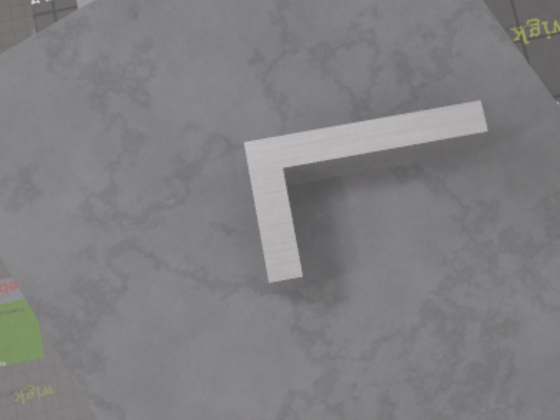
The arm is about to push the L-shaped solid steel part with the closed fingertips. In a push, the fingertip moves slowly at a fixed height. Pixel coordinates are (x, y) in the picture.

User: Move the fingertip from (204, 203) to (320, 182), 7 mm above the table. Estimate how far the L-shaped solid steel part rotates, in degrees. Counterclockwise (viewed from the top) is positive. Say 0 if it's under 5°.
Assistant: 0
